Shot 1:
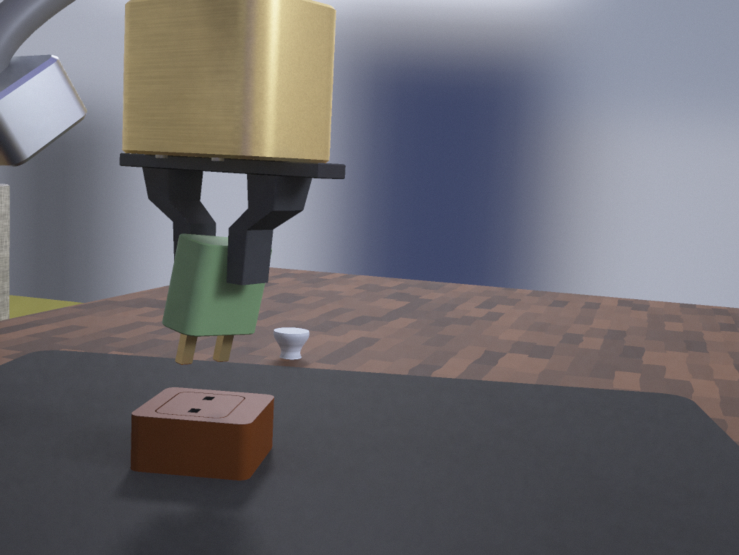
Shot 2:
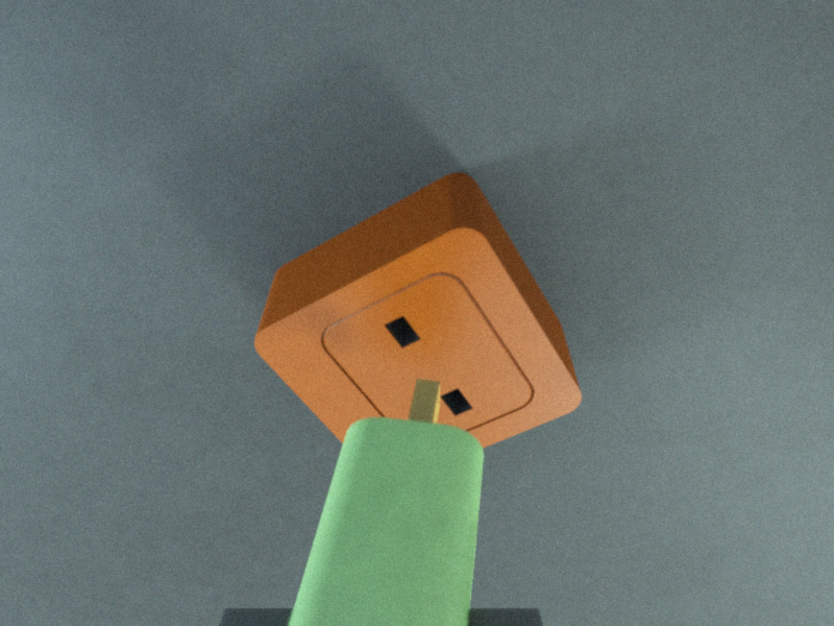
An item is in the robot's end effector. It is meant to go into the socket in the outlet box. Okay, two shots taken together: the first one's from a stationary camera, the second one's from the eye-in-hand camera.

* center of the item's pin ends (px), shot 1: [202, 362]
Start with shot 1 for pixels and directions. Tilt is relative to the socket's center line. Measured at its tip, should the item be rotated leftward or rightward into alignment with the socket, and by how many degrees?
Rightward, 9.6°
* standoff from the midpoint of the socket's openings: 19 mm
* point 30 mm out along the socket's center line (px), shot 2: [433, 481]
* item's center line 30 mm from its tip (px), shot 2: [400, 586]
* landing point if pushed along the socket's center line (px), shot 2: [427, 364]
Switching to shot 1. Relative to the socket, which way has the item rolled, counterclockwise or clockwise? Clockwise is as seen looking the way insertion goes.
clockwise
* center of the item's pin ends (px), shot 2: [428, 432]
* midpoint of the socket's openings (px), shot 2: [430, 368]
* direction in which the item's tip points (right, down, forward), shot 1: [-0.22, 0.96, 0.14]
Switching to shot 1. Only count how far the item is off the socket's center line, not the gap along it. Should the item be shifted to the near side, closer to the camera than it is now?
No
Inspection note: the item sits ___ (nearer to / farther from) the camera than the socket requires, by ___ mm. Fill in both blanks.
Nearer to, 1 mm
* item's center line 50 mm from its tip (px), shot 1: [225, 252]
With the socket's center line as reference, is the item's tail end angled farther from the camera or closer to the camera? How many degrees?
closer, 3.2°
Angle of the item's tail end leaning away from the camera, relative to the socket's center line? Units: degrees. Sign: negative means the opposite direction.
-3.2
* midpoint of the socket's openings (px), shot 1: [201, 404]
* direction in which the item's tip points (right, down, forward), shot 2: [0.15, -0.64, 0.75]
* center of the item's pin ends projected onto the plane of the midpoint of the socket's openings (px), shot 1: [201, 405]
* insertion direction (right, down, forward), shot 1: [-0.05, 0.99, 0.12]
